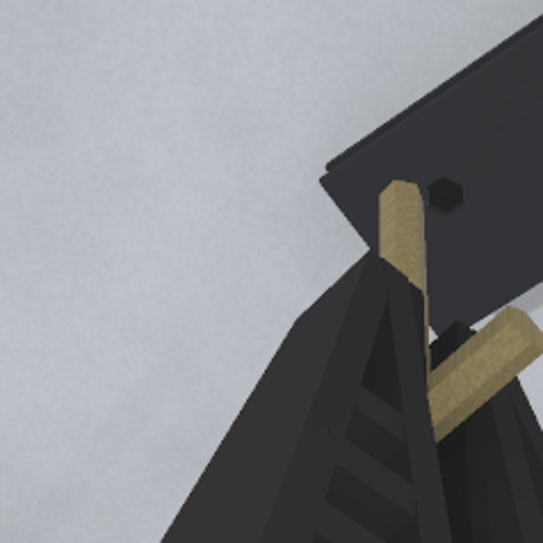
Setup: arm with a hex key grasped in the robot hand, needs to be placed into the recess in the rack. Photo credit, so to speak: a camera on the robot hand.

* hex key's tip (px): (401, 197)
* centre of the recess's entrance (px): (444, 196)
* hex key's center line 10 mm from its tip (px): (402, 243)
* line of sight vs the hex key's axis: 29°
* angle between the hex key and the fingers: 0°
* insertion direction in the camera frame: [0.05, -0.44, 0.90]
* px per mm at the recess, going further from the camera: 7.6
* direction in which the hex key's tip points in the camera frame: [-0.04, -0.58, 0.81]
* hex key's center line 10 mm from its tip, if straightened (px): (393, 228)
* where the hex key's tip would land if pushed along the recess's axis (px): (415, 143)
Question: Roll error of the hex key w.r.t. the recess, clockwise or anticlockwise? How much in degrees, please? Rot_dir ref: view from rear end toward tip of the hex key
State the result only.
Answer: anticlockwise, 11°
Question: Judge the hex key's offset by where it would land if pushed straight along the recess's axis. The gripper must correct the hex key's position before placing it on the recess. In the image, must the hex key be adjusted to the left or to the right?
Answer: To the right
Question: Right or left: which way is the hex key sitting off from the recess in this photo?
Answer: left
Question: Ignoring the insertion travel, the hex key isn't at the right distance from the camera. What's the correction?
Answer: Move it farther from the camera.
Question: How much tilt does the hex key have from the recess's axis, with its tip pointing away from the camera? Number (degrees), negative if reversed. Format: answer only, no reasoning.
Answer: -9
